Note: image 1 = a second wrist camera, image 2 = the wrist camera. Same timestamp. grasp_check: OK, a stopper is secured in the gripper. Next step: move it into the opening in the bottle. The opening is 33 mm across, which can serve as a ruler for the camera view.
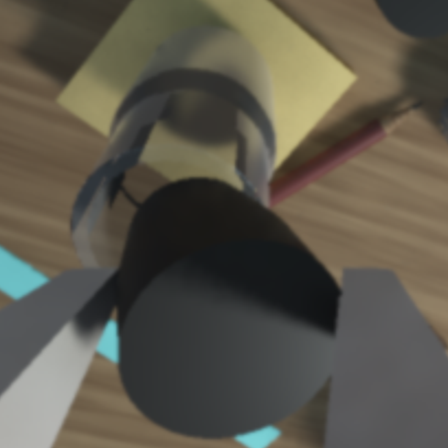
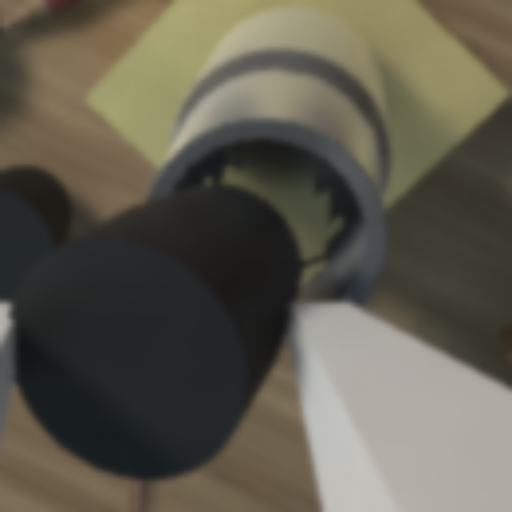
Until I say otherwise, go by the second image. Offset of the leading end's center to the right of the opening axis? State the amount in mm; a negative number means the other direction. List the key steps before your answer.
Leading end at [224, 261], opening at [262, 238]
Gap along the axis ≈ 6.0 mm
Pushed straight in, it lands at [227, 249]
Its miss has a component of 30.6 px to the left
Scale that way ≈ 6.21 px/mm
Offset = 30.6 / 6.21 = 4.9 mm
Answer: -4.9

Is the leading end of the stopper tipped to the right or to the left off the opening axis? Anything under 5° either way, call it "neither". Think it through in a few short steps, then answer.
Leading end at [224, 261]
30 mm back along its center line: [149, 334]
If it were straight, that would be at [203, 334]
The difference has a component of 51.9 px to the left
At about 7.42 px/mm, that's 51.9 / 7.42 = 7.0 mm
Its back end leans asin(7.0 / 30) = 13° that way, so its leading end points to the right
Answer: right

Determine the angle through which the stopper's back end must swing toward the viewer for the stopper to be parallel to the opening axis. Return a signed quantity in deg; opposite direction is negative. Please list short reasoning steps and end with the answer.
Leading end at [224, 261]
30 mm back along its center line: [149, 334]
If it were straight, that would be at [203, 334]
The difference has a component of 16.6 px away from the viewer
At about 6.82 px/mm, that's 16.6 / 6.82 = 2.4 mm
Its back end leans asin(2.4 / 30) = 5° that way, so its leading end points toward the viewer
Answer: +5

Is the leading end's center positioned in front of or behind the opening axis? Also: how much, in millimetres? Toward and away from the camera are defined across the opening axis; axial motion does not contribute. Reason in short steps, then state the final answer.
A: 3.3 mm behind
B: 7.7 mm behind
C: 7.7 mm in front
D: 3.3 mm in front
The second image: leading end at [224, 261], opening at [262, 238]
The first image: leading end at [196, 237], opening at [172, 235]
Let g be the gap along the axis, d the offset away from the second image's camera, and s the offset to the right in the second image
s ≈ -4.9 mm
In the second image it looks 4.8 mm out along the axis: 0.31 g + 0.95 d + 0.04 s = 4.8
In the first image it looks -0.6 mm out along the axis: 0.47 g - 0.88 d + 0.11 s = -0.6
Solving: g = 6.0 mm, d = 3.3 mm
Answer: A

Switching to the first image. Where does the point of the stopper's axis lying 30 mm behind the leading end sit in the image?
[227, 312]

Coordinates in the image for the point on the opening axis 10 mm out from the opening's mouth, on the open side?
[166, 259]

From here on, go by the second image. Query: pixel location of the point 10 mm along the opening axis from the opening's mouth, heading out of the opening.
[257, 258]

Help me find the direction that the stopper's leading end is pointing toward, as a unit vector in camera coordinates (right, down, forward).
[0.39, -0.30, 0.87]

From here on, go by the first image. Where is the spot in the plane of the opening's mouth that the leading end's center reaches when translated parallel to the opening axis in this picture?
[198, 224]

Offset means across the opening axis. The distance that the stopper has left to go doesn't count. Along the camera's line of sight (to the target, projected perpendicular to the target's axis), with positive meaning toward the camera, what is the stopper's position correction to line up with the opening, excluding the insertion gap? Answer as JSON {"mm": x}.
{"mm": -3.7}

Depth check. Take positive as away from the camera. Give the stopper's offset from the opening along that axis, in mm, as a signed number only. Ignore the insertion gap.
-3.7

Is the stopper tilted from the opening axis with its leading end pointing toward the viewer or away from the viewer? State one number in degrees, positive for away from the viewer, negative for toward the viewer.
+6

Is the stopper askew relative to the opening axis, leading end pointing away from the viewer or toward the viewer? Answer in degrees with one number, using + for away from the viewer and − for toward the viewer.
+6
